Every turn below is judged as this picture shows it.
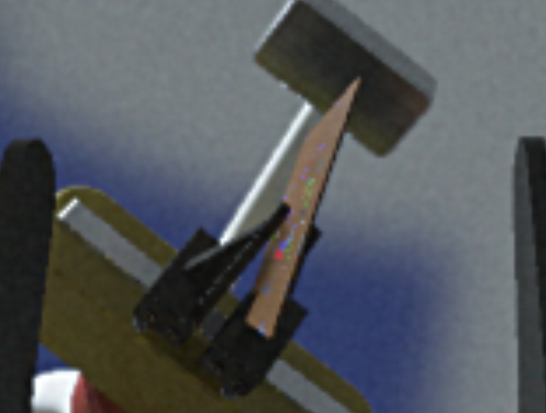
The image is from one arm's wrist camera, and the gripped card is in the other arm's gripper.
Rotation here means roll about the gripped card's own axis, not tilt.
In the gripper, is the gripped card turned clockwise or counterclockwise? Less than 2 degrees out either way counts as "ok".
counterclockwise
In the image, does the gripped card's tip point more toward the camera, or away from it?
toward
